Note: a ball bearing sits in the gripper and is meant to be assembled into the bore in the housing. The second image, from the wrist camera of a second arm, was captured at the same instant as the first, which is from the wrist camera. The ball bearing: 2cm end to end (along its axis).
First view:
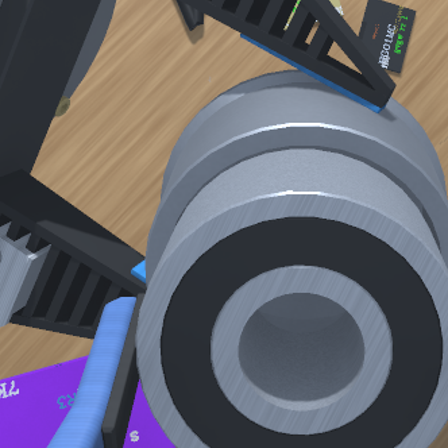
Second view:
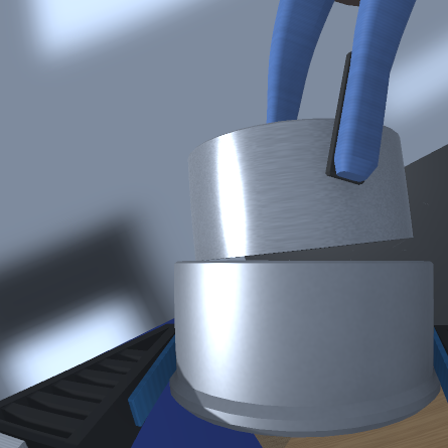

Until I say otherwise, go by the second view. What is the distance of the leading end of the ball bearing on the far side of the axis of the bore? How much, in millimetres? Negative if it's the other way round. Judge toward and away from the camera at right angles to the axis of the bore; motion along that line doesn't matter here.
-0.4
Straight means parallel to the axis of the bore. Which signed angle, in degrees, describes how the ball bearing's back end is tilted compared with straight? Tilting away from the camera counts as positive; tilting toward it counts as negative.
-3°
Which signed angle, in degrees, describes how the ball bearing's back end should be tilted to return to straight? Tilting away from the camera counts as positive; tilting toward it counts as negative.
+3°
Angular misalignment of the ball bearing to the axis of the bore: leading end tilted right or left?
Right
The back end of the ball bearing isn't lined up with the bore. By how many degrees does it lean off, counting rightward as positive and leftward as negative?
-6°
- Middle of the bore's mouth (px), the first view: (304, 274)
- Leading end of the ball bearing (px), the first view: (302, 283)
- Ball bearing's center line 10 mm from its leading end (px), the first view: (301, 315)
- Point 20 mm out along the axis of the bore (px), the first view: (305, 356)
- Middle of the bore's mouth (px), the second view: (303, 263)
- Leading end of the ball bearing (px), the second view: (304, 249)
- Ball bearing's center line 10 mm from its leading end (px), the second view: (299, 199)
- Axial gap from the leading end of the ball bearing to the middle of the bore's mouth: 2.7 mm
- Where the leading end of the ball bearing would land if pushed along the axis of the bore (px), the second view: (304, 263)
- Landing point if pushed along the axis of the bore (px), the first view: (302, 274)
